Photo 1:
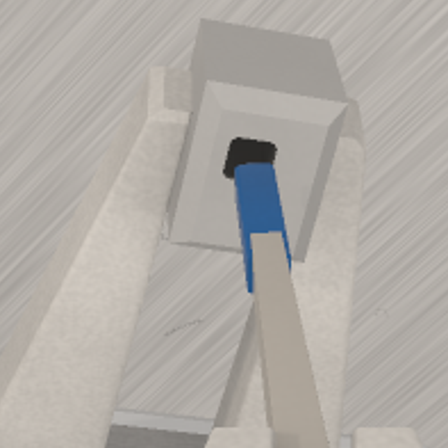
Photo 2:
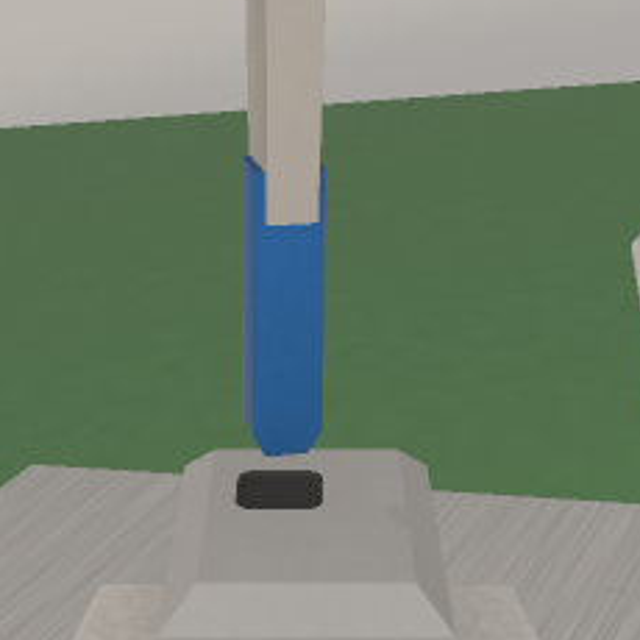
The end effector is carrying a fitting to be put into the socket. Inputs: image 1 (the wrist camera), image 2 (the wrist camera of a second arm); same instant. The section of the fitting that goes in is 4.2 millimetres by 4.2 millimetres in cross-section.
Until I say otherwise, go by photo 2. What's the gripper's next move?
Turn the fitting 14° clockwise, as seen from its back end. Then slide it straight in.
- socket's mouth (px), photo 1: (249, 160)
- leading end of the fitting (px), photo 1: (253, 174)
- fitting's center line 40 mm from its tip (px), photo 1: (296, 445)
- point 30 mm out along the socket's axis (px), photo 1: (275, 339)
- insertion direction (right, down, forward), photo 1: [-0.10, -0.38, 0.92]
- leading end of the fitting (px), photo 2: (282, 445)
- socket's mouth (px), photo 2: (279, 489)
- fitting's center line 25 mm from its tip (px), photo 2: (284, 37)
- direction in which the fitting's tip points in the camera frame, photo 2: [-0.01, 0.98, 0.18]
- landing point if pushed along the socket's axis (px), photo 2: (282, 489)
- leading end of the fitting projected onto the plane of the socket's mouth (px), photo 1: (251, 160)
